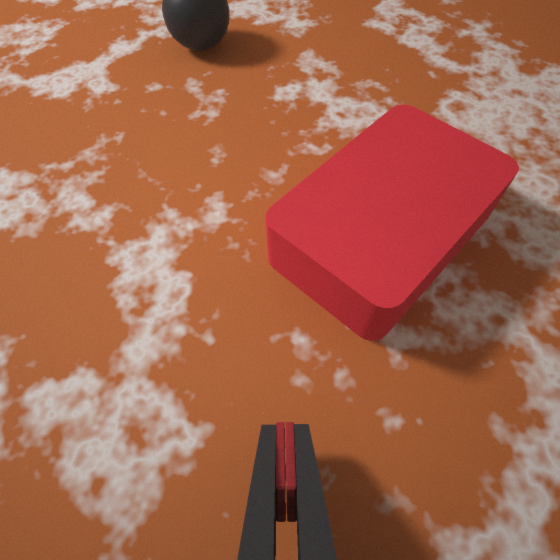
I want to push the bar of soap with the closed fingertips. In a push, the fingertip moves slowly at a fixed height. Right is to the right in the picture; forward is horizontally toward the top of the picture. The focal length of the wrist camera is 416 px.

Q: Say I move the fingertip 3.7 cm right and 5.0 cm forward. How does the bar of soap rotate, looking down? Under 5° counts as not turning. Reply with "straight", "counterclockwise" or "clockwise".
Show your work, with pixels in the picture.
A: The push goes from [285, 436] to [394, 282].
In the picture, it goes mostly up.
The center of mass is at [389, 212]. Projected to the push's height, it's at [387, 219].
The push's line passes right of the center of mass.
Pushing up, right of the center of mass, turns it counterclockwise.
Answer: counterclockwise
